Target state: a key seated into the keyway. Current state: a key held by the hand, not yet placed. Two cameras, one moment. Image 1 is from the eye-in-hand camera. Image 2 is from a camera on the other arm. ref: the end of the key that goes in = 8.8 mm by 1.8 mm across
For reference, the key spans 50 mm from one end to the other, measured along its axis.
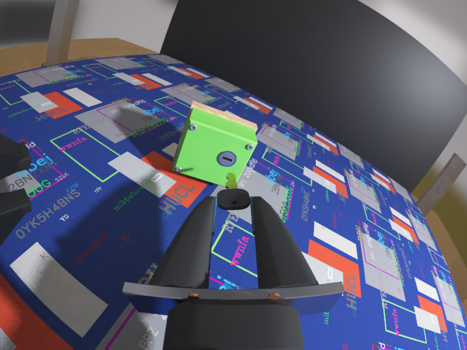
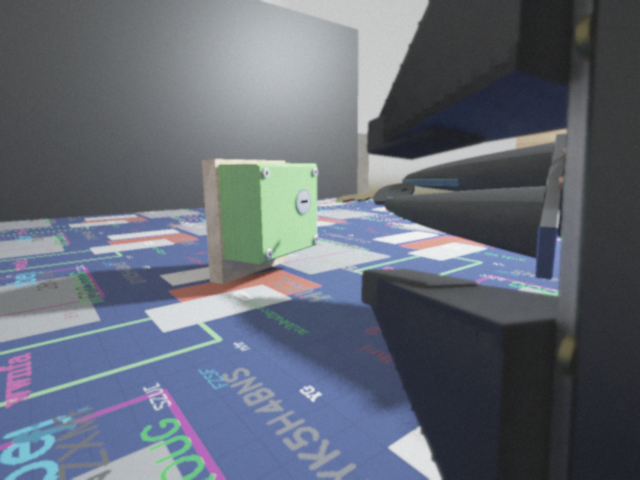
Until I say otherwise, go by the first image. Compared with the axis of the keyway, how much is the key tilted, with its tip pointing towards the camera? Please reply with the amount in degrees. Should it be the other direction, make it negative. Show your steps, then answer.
If it were straight, the key would be seen about 35° from end-on
It's seen about 28° from end-on
Its tail end leans 35 - 28 = 7° closer to the camera, so its tip points farther from the camera
Answer: -7
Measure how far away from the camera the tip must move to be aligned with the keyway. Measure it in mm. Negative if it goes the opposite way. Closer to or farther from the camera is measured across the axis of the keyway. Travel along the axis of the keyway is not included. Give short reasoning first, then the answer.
The first image: tip at (229, 173), keyway at (227, 159)
The second image: tip at (336, 201), keyway at (304, 201)
Let g be the gap along the axis, d the offset away from the first image's camera, and s the offset to the right in the first image
s ≈ 1.4 mm
In the first image it looks 12.3 mm out along the axis: 0.53 g + 0.85 d = 12.3
In the second image it looks 20.7 mm out along the axis: 0.84 g + 0.26 d + 0.47 s = 20.7
Solving: g = 24.0 mm, d = -0.5 mm
Answer: 0.5
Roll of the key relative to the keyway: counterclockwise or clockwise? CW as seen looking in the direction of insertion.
counterclockwise
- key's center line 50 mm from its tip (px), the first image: (234, 208)
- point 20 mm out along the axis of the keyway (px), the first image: (227, 171)
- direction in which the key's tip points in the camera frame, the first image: [-0.09, -0.47, 0.88]
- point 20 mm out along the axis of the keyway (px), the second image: (330, 202)
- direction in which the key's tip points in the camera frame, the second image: [-0.85, 0.06, 0.53]
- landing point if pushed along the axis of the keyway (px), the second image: (304, 199)
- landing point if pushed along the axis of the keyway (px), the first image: (228, 158)
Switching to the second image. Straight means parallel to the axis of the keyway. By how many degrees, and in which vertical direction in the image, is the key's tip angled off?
8° down
